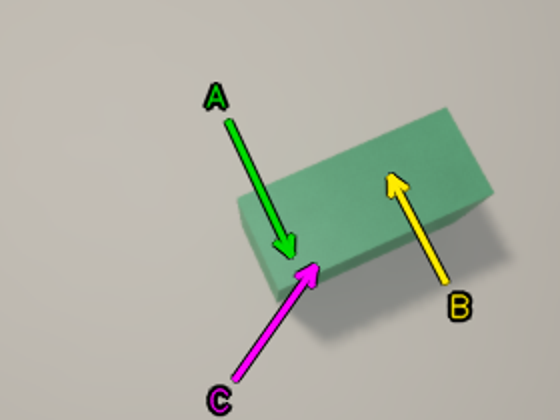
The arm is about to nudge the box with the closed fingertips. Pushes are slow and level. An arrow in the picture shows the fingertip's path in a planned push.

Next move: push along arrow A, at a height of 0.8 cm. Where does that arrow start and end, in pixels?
From [228, 122] to [290, 254]

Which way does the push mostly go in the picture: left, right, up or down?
down

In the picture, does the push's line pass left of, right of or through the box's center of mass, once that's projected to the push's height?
Left of it

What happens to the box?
It slides, and turns counterclockwise by about 30° (seen from above).
